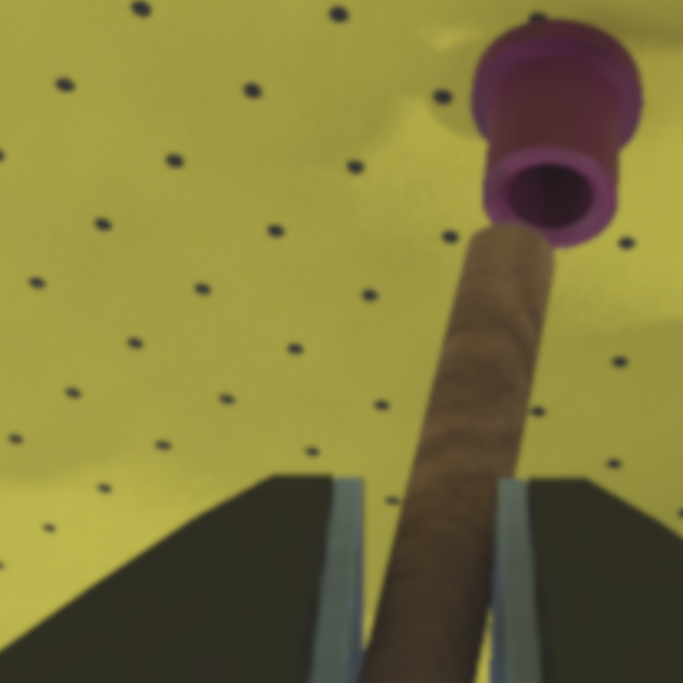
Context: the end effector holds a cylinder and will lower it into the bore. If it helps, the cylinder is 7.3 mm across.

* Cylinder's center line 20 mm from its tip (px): [467, 455]
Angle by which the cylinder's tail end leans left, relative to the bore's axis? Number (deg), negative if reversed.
5
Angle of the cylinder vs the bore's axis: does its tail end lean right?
No
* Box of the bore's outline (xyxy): [505, 169, 593, 235]
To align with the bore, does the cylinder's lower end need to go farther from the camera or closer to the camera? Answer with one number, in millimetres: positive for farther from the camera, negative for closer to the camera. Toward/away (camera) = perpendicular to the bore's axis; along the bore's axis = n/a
2.8
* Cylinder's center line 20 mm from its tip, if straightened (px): [492, 454]
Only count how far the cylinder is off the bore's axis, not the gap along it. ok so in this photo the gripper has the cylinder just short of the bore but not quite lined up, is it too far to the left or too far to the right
too far to the left
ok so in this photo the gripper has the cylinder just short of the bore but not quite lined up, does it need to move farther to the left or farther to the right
farther to the right
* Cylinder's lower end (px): [510, 256]
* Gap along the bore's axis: 9.9 mm
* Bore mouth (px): [549, 203]
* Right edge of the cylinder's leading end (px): [555, 263]
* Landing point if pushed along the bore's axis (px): [518, 175]
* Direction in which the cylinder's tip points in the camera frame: [0.14, -0.70, 0.70]
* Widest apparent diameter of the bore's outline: 88 px
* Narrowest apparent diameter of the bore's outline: 65 px
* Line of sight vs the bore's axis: 42°
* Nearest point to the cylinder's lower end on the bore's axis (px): [543, 284]
